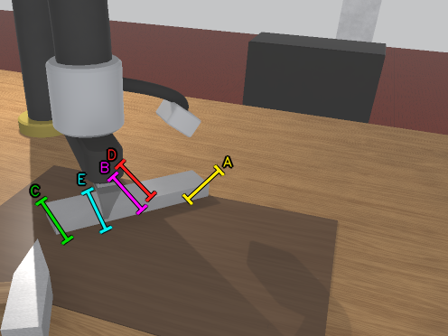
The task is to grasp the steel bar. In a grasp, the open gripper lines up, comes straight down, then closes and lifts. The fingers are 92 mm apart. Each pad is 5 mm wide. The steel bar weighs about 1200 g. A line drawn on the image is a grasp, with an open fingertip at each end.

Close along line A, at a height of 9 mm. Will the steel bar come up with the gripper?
No.
